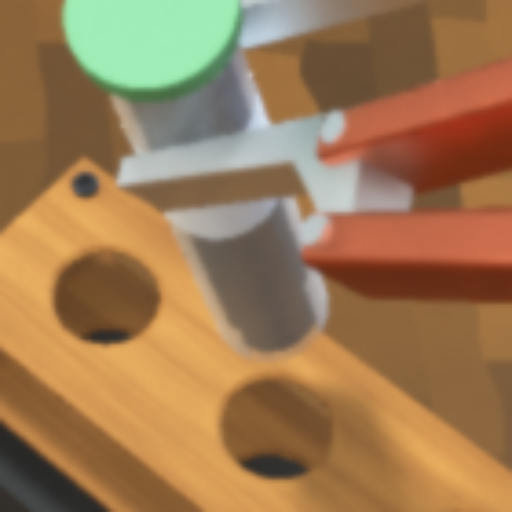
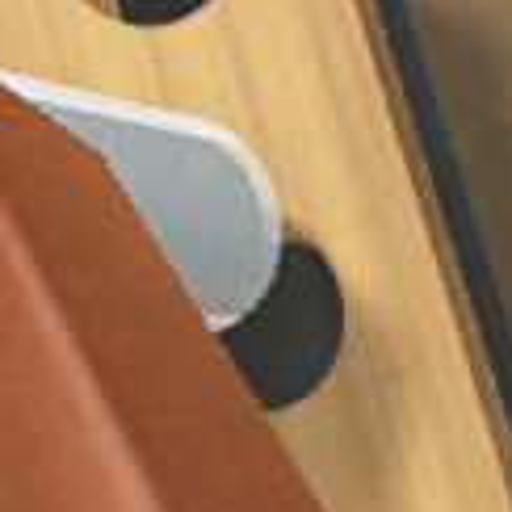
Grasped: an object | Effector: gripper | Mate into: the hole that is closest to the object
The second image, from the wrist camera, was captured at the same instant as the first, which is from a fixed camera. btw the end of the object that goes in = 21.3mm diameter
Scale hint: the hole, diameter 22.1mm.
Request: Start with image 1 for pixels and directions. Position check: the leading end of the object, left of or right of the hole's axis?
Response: Left
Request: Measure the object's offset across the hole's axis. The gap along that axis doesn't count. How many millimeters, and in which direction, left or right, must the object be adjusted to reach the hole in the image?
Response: 2.5 mm, right
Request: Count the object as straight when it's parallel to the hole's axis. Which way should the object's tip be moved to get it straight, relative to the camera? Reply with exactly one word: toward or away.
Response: toward
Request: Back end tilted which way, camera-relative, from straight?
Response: Toward the camera.
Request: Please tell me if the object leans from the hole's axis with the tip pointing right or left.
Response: Right
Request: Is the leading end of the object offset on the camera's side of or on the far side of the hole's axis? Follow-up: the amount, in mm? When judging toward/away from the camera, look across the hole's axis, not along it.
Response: Far side, 4.3 mm
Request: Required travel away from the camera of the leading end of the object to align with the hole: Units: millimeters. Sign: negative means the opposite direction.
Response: -4.3
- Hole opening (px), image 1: (277, 425)
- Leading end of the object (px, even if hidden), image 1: (271, 308)
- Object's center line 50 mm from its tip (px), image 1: (230, 205)
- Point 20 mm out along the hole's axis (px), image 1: (280, 373)
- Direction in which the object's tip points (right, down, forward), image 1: [0.21, 0.51, 0.83]
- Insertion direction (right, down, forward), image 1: [0.02, 0.67, 0.74]
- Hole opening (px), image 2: (244, 308)
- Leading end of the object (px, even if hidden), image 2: (187, 225)
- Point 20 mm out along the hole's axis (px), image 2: (210, 290)
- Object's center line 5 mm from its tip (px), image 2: (165, 221)
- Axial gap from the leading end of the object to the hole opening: 35.7 mm
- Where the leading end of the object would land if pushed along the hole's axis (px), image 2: (251, 263)
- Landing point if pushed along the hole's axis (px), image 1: (265, 405)
